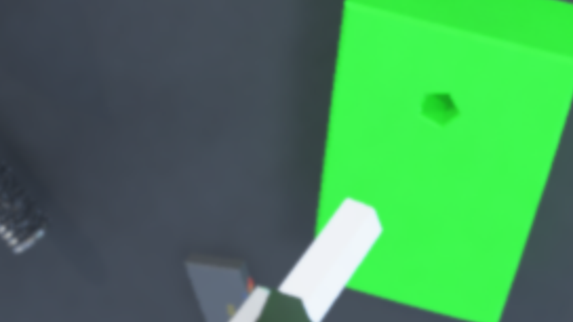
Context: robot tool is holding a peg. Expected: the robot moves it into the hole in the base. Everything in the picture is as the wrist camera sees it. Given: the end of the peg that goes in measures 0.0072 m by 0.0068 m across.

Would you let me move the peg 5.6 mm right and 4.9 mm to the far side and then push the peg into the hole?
No. Tilt the peg's tail end 10 degrees right and 10 degrees to the near side, pivoting on its tip. Roll it 13 degrees counterclockwise, as seen from its tail end. Then make that move, and slide it straight in.

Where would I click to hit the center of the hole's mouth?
[438, 109]

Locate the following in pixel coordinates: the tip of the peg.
[360, 216]

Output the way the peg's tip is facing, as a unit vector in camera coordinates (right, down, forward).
[0.43, -0.50, 0.75]

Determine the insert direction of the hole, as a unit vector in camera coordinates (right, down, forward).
[0.22, -0.43, 0.88]

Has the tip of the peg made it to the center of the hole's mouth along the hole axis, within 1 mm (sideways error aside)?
No

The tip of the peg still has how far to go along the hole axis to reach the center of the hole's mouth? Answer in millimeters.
41.8 mm

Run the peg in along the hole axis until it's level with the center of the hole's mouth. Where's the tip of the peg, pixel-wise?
[419, 80]

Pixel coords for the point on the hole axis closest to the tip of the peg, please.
[386, 249]

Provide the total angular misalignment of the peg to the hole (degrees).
14
